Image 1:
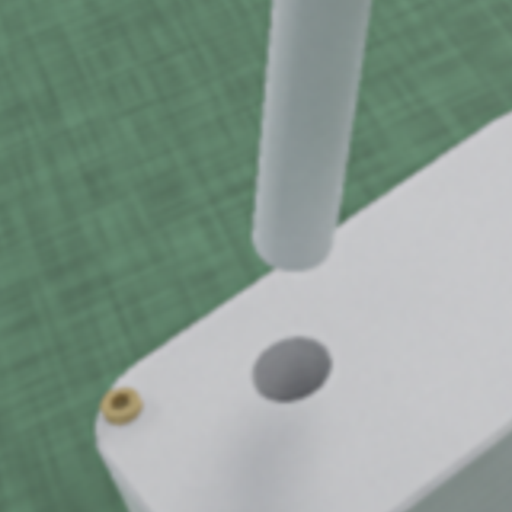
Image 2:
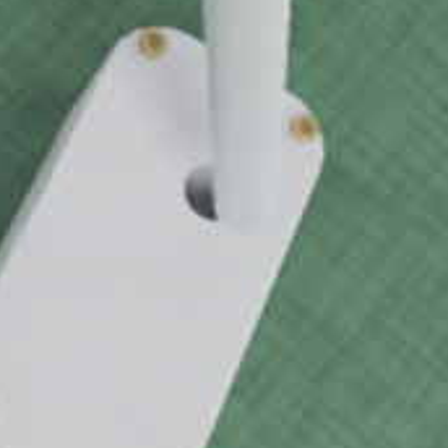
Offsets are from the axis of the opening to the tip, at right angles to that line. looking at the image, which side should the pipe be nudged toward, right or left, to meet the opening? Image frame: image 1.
left
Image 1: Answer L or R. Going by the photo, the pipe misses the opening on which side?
R
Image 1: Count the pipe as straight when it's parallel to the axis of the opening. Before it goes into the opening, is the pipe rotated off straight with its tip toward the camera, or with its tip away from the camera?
It's rotated with its tip away from the camera.
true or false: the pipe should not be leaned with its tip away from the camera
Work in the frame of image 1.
true
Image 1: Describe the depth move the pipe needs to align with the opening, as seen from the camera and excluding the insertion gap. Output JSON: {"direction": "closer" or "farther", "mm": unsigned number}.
{"direction": "closer", "mm": 4.8}
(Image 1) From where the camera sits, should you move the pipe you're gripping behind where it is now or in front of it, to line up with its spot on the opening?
In front
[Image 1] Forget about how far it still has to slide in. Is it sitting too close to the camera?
No
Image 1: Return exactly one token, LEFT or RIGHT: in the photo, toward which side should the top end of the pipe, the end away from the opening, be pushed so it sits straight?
LEFT
